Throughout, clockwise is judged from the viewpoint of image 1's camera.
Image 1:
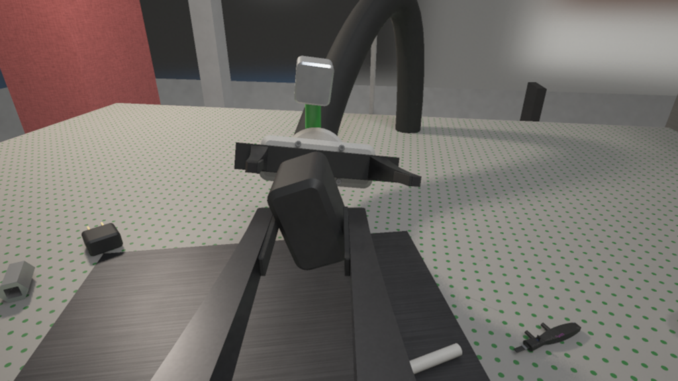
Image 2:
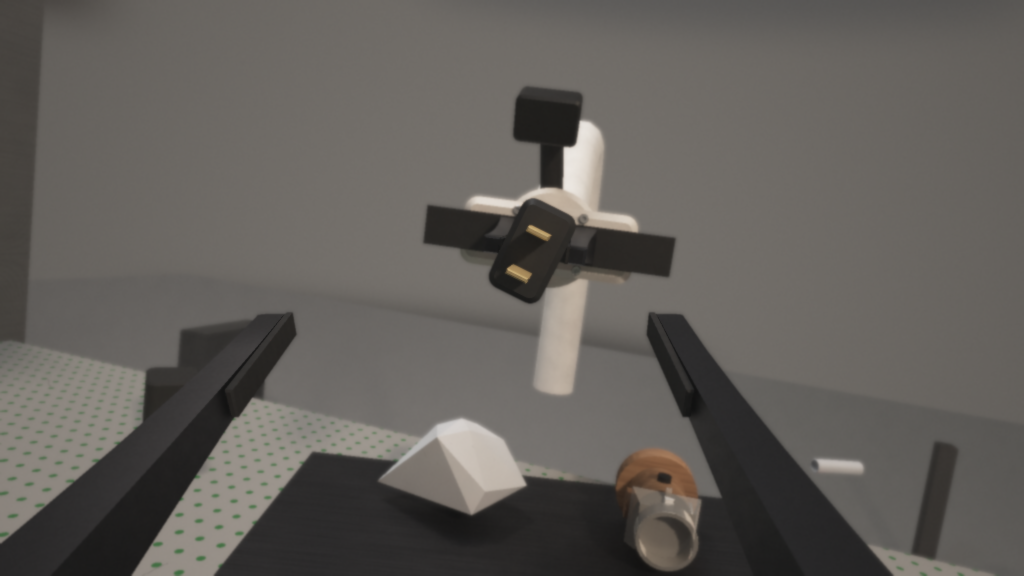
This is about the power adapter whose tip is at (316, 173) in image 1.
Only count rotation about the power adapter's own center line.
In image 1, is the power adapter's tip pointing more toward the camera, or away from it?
away

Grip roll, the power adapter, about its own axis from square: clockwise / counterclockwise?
counterclockwise
